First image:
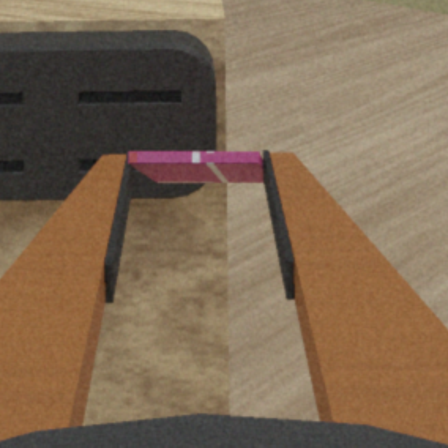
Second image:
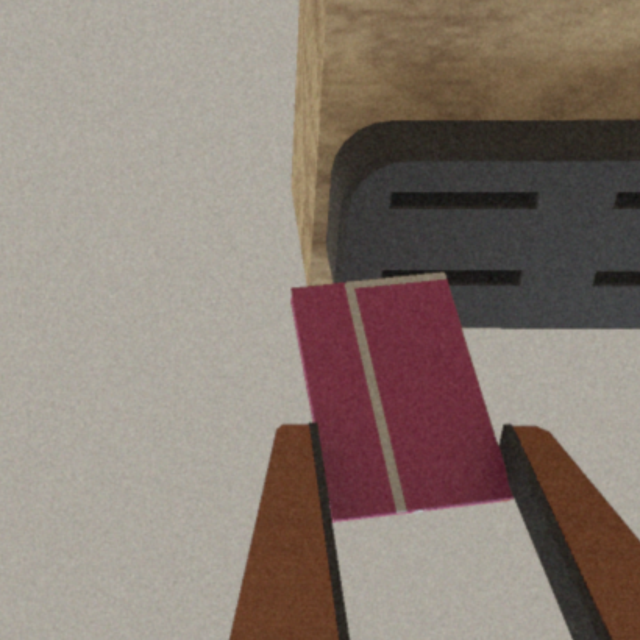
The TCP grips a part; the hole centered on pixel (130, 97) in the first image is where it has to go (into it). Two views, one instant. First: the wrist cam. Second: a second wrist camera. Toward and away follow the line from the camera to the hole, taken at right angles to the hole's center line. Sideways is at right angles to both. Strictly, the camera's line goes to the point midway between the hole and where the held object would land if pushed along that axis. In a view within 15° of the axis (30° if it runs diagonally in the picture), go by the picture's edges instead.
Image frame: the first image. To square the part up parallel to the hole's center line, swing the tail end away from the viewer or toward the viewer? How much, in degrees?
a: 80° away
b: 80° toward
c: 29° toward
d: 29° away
d
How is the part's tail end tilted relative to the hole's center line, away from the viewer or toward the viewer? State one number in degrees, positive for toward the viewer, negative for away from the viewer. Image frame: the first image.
29
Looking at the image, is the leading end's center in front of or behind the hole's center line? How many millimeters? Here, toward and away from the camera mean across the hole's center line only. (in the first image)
behind, 10 mm
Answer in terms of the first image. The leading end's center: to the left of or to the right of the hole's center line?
right
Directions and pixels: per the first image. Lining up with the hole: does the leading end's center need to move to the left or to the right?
left
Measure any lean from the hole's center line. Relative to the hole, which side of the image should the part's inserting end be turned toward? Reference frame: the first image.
Left
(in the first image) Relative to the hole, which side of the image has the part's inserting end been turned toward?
Right
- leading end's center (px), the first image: (212, 177)
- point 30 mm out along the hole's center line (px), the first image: (117, 147)
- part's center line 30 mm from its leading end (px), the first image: (194, 158)
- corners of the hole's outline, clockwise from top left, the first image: (78, 92), (181, 90), (181, 102), (78, 104)
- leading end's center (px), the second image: (366, 282)
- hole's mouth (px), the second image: (451, 277)
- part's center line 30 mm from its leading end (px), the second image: (418, 494)
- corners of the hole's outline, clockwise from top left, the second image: (383, 271), (521, 271), (519, 284), (381, 283)
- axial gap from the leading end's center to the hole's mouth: 17 mm
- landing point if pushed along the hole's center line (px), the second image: (349, 221)
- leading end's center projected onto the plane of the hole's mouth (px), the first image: (210, 145)
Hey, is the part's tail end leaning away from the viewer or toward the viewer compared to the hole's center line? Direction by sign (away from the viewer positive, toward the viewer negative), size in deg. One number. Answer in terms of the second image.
30
